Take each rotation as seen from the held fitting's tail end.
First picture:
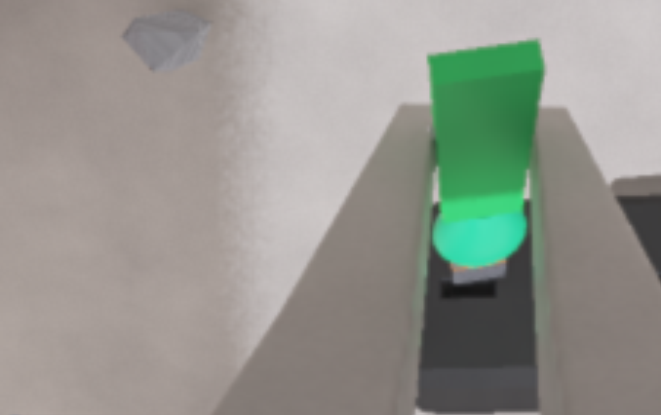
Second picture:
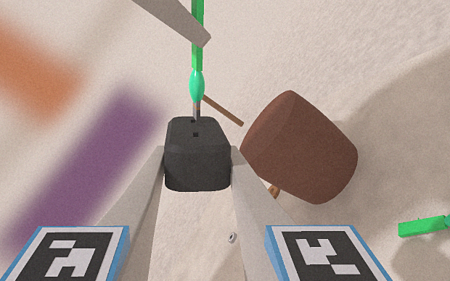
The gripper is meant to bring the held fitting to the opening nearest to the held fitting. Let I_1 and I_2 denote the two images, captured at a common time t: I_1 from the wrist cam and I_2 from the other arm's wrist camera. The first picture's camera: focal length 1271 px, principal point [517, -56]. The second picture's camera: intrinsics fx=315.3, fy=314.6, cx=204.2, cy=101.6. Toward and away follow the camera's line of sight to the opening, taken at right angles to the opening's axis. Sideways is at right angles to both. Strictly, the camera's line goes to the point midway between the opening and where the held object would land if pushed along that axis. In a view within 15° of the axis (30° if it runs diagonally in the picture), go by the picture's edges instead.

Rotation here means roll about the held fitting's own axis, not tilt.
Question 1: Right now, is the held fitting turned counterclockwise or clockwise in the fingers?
Counterclockwise
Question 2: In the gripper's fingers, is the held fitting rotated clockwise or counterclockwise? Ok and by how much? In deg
11.1° counterclockwise
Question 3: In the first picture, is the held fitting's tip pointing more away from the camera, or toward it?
Away
